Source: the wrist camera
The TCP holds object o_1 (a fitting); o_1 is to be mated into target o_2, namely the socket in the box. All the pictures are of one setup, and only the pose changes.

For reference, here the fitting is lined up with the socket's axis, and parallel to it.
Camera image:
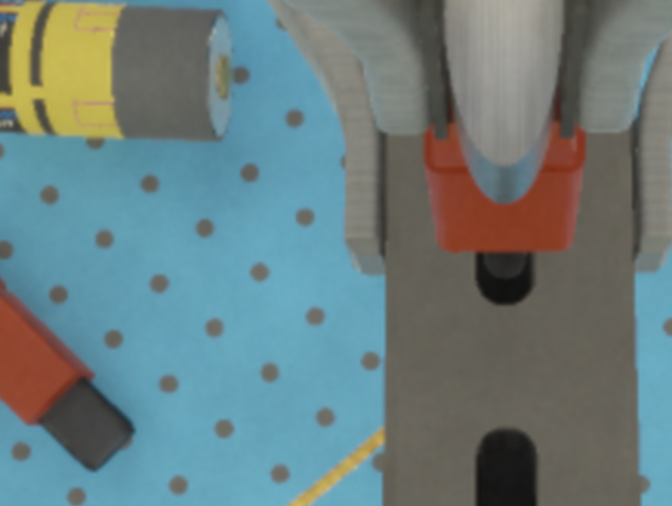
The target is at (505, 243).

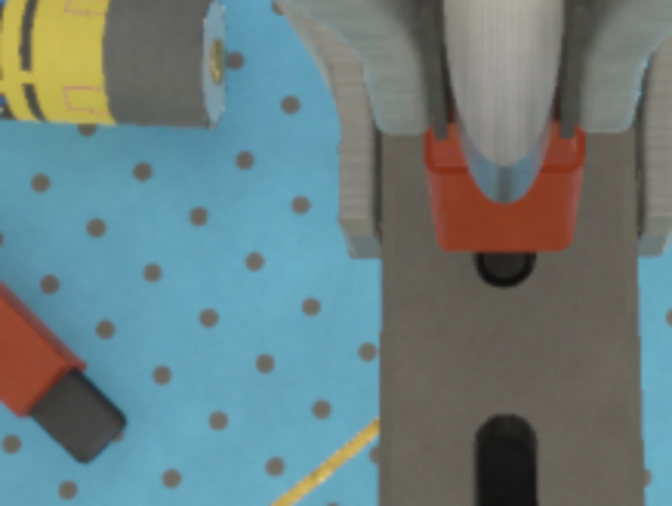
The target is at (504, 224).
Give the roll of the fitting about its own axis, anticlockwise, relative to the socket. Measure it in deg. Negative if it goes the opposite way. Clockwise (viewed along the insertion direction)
0
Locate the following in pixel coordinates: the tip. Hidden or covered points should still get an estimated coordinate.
(504, 227)
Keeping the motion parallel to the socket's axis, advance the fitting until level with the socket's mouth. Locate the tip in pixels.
(504, 228)
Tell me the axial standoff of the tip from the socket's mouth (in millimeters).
0.5

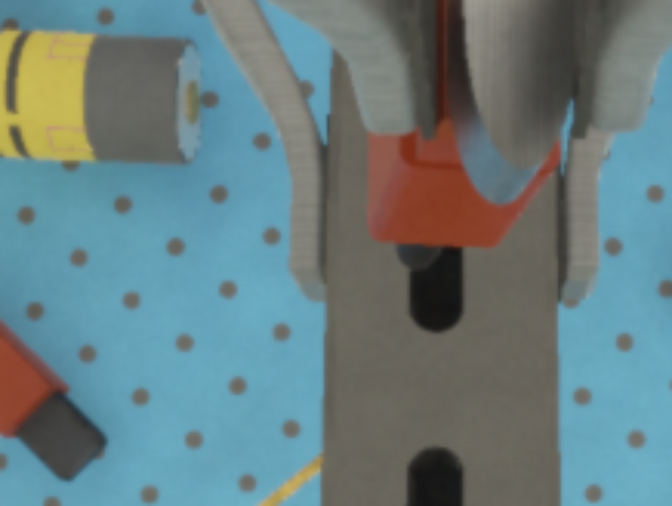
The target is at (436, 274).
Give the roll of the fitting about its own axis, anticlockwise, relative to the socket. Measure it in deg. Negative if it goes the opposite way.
0
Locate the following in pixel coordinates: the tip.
(415, 218)
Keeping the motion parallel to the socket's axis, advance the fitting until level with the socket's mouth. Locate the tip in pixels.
(425, 266)
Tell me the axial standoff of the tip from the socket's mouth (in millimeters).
25.1

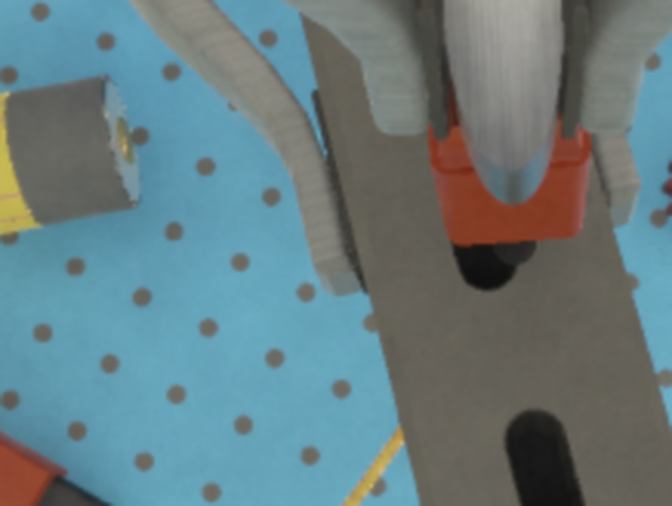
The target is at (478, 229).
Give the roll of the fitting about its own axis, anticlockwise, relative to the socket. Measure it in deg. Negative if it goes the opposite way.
-11
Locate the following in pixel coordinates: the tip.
(513, 214)
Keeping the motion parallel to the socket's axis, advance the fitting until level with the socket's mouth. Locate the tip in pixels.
(513, 219)
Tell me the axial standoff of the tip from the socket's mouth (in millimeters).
2.5

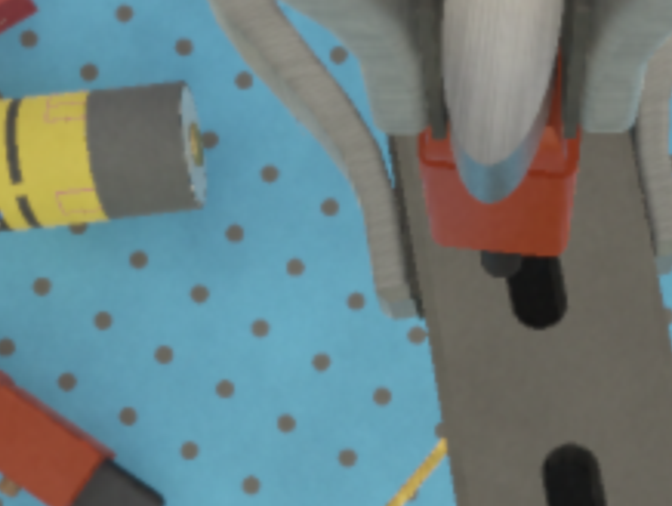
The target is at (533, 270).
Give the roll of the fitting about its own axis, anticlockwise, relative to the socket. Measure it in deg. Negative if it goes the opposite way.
-16
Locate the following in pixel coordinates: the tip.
(504, 228)
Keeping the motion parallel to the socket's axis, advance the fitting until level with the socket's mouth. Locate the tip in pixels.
(505, 263)
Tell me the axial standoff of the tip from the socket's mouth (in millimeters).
18.5

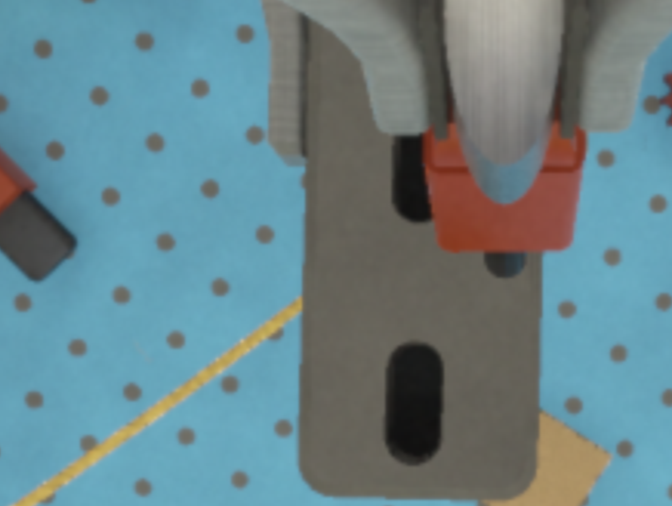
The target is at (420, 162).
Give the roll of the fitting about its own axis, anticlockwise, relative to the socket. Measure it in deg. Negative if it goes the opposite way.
2
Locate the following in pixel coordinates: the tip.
(504, 228)
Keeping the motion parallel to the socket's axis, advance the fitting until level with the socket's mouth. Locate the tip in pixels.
(502, 237)
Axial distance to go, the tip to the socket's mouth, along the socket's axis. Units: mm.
Can't tell exactly from nearly end-on: roughly 9 to 33 mm. A look from the side would settle it.
